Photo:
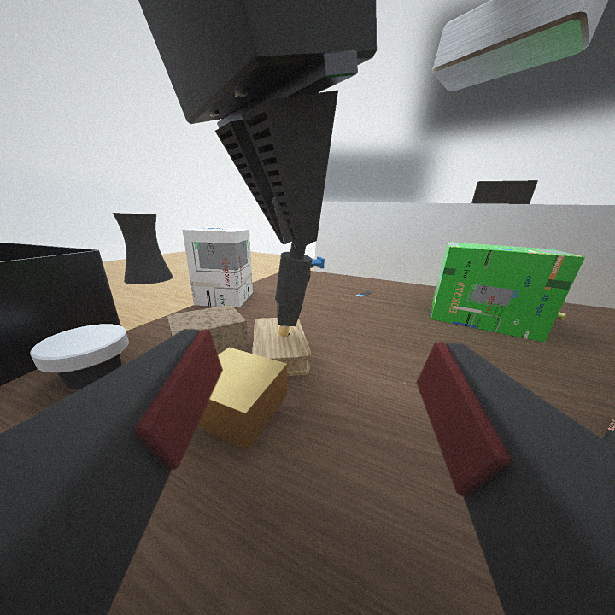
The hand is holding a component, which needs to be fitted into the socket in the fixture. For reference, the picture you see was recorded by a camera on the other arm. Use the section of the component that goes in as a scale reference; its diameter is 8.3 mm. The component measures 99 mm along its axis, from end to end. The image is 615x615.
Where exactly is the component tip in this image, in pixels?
(283, 333)
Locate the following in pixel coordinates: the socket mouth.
(284, 333)
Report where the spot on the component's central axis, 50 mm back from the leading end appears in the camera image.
(292, 279)
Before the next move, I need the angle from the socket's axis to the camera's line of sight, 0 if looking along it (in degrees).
62°
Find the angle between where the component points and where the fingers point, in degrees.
24°
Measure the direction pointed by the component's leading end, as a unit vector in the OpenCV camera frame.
[-0.19, 0.86, 0.47]
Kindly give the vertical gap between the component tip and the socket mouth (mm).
1.1 mm
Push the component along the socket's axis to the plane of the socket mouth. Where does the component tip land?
(283, 334)
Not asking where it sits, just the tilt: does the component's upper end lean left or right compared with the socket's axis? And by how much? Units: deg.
right, 8°
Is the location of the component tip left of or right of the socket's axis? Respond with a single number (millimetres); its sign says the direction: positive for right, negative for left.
-0.9
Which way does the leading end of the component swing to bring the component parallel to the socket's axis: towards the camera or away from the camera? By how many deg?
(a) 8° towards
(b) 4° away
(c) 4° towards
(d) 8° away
a
